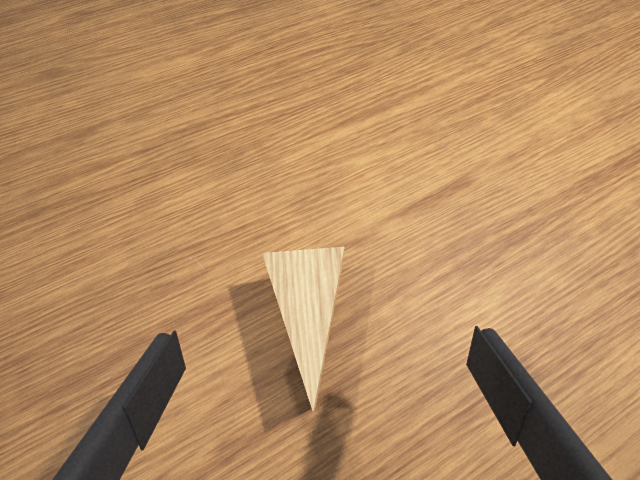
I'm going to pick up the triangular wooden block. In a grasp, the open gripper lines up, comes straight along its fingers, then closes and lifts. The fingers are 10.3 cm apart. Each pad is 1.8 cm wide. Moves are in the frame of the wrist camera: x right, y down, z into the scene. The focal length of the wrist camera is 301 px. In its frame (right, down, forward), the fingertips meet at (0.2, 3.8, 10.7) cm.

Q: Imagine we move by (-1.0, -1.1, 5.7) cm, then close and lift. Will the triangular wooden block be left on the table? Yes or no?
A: No

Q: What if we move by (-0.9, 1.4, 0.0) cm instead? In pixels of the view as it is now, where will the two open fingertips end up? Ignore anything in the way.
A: (155, 389) and (443, 385)

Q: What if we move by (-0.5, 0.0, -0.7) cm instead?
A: (157, 357) and (465, 353)

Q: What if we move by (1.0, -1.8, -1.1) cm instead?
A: (197, 305) and (518, 300)

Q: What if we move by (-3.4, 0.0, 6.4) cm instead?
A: (173, 309) and (354, 306)

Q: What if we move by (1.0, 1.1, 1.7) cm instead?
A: (223, 361) and (474, 358)

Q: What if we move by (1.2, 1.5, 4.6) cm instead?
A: (245, 346) and (448, 343)

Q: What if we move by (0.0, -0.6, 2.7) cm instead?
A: (208, 314) and (440, 310)

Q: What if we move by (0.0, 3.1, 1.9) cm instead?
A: (201, 407) and (447, 404)
